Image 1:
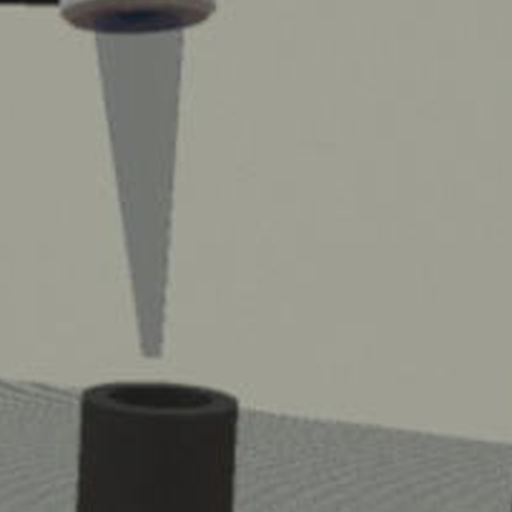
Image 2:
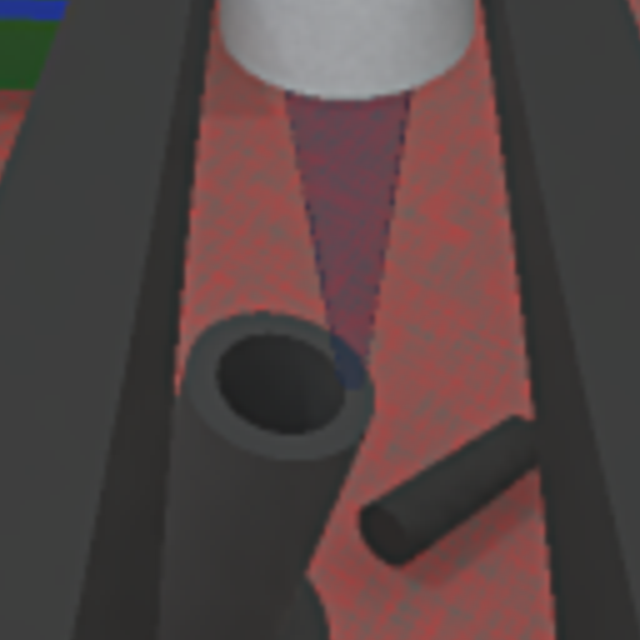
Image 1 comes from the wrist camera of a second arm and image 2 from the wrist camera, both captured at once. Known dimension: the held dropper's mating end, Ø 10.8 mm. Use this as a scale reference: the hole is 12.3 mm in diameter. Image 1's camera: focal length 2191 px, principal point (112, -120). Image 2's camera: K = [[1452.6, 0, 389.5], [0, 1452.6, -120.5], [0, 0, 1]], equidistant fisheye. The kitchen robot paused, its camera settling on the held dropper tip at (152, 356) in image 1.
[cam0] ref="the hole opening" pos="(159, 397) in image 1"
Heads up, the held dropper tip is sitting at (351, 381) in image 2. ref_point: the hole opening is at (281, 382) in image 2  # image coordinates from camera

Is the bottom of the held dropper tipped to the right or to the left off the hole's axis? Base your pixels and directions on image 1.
Right
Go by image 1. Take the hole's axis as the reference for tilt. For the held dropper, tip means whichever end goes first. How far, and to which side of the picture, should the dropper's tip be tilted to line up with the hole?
5.2° to the left
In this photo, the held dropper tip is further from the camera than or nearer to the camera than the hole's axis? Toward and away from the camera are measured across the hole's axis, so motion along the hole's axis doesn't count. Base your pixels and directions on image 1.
Nearer
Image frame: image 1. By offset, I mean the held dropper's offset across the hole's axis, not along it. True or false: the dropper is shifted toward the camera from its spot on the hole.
True
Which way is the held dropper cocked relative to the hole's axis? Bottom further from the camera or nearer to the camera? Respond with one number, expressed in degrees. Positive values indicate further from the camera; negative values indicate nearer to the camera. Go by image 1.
-13.5
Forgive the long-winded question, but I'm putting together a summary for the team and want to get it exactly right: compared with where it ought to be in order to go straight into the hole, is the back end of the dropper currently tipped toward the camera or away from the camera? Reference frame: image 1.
Away
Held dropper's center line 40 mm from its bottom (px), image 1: (138, 7)
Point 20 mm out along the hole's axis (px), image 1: (168, 222)
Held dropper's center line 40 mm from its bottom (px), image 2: (347, 14)
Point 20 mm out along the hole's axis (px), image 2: (331, 234)
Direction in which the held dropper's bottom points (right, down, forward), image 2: [-0.01, 0.87, 0.49]
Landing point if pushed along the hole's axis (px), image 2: (336, 420)
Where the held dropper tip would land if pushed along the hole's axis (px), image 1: (149, 408)
